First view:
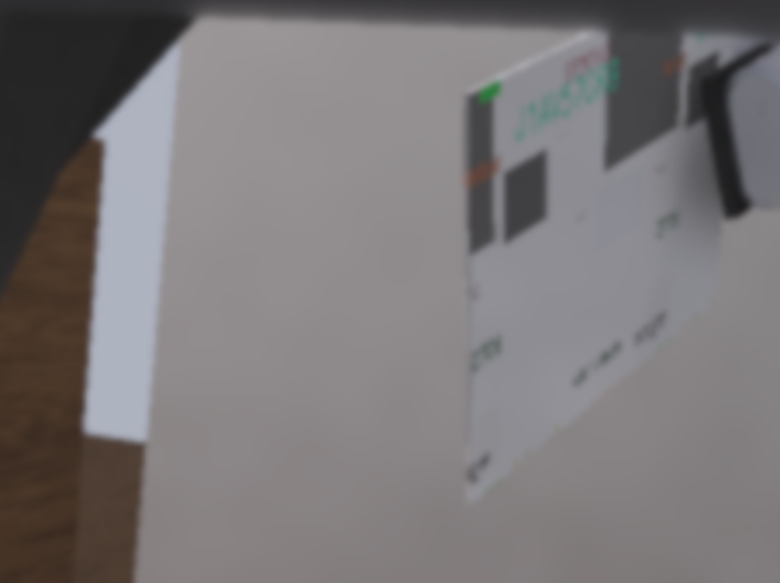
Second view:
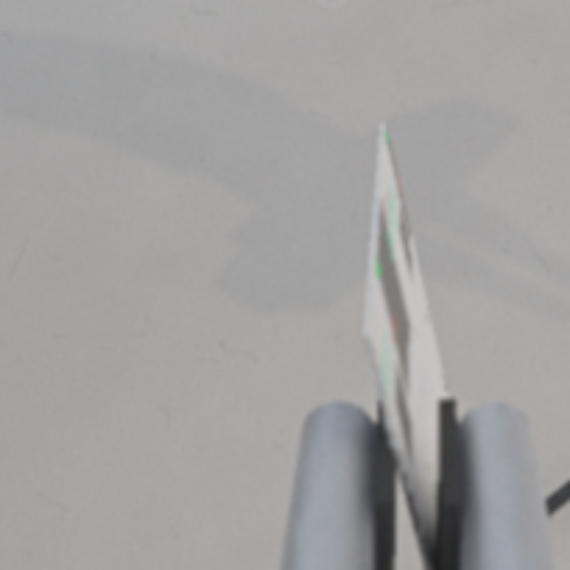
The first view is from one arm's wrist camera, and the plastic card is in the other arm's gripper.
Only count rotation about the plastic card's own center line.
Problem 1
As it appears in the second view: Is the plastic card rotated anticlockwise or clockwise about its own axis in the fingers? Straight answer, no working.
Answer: anticlockwise
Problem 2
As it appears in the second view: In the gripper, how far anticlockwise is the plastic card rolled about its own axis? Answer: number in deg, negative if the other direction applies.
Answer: 12.6
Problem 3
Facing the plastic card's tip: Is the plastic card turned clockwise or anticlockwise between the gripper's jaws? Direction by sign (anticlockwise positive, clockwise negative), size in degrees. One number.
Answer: -12.6
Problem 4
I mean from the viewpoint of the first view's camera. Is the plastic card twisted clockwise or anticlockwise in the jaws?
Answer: clockwise
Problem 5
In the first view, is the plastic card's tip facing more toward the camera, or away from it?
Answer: toward
